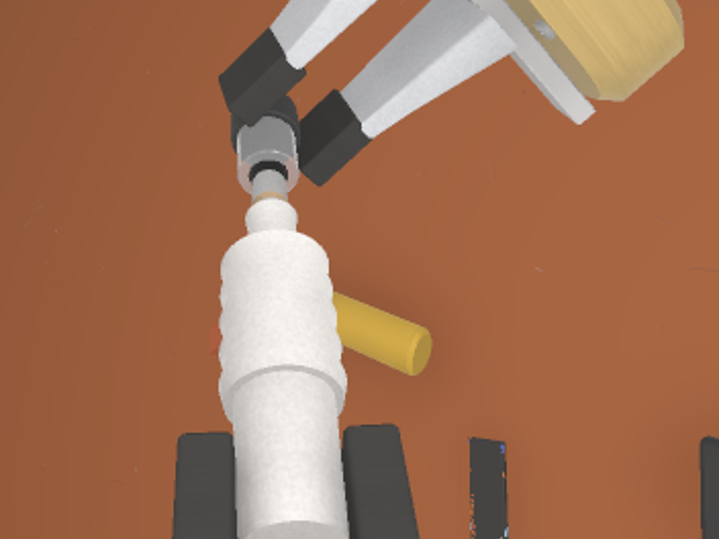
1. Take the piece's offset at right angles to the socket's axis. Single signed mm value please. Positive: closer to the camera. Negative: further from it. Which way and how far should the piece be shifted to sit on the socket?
1
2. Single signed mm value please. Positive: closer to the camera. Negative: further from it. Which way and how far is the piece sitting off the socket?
-1
